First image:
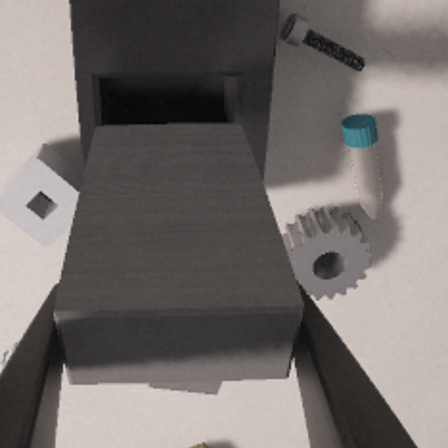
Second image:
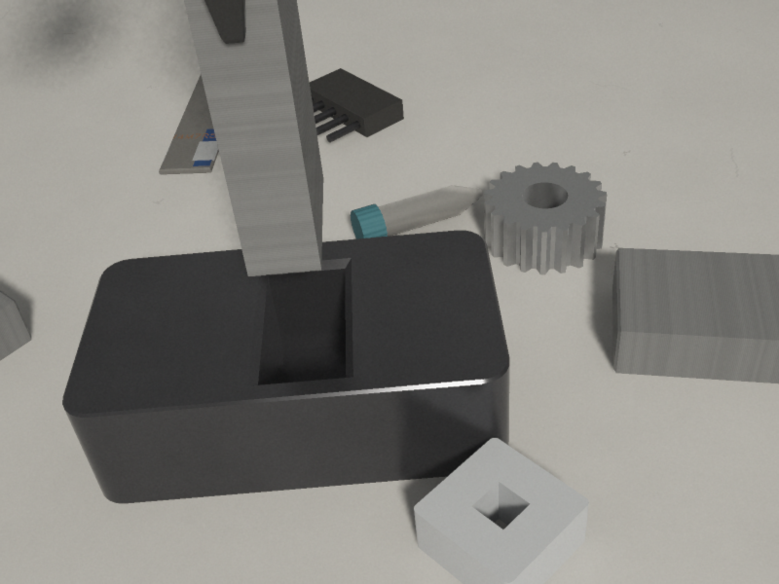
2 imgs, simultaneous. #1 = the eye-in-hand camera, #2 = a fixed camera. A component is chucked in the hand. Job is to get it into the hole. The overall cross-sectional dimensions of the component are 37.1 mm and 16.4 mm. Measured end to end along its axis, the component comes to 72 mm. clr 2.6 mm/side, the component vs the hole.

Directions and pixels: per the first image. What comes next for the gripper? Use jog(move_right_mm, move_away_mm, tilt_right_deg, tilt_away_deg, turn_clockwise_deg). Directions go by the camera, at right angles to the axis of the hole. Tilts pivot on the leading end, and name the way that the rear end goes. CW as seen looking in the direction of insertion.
jog(0.3, -0.7, 0, 0, 0)
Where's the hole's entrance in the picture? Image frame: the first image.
(168, 110)
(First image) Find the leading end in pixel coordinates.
(168, 151)
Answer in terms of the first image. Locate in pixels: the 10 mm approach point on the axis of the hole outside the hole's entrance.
(168, 121)
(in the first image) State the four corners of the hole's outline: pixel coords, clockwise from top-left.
(98, 79), (237, 78), (234, 141), (102, 143)
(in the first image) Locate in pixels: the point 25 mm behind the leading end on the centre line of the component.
(171, 198)
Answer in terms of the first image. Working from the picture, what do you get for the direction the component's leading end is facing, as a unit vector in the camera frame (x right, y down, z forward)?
[-0.04, -0.68, 0.73]
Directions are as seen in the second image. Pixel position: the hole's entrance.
(303, 317)
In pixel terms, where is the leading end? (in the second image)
(288, 226)
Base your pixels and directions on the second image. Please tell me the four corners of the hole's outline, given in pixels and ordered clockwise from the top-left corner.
(266, 269), (344, 262), (345, 371), (256, 379)
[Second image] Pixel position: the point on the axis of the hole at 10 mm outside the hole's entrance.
(297, 288)
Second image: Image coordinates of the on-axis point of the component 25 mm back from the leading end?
(271, 135)
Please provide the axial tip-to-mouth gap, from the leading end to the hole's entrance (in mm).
29.6
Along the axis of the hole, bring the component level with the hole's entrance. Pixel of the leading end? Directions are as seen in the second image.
(305, 317)
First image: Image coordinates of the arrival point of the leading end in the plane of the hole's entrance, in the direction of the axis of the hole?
(167, 112)
